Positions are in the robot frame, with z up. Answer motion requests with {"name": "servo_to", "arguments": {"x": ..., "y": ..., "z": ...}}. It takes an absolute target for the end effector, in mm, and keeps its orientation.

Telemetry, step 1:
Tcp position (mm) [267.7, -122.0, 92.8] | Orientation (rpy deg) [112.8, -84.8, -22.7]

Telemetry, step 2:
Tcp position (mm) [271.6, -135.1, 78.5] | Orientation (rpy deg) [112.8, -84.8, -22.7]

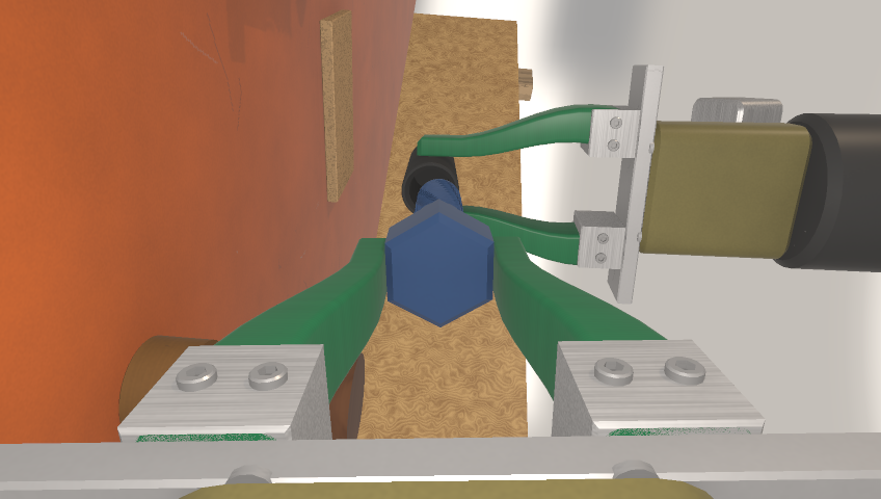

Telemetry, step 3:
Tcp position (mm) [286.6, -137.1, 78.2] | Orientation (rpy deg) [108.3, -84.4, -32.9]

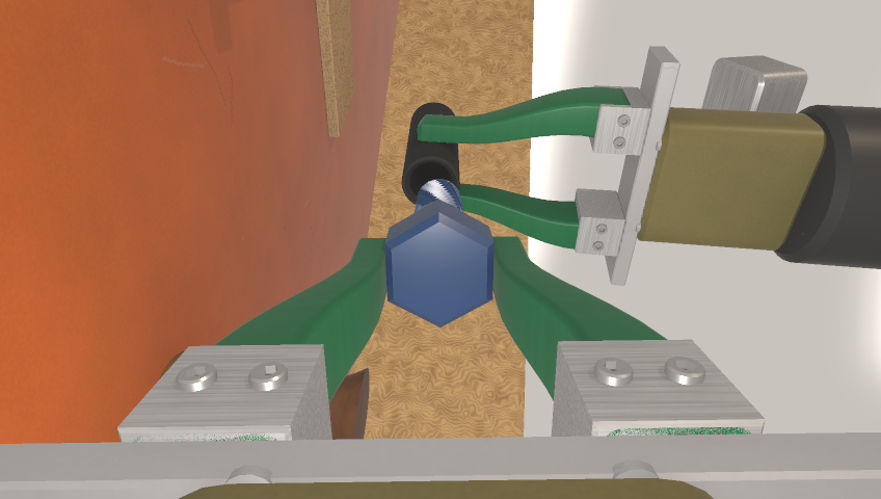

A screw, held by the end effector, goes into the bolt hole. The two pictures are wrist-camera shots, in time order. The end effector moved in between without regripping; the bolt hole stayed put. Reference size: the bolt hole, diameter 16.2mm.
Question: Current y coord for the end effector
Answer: -137.1 mm
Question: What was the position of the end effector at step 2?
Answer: [271.6, -135.1, 78.5]
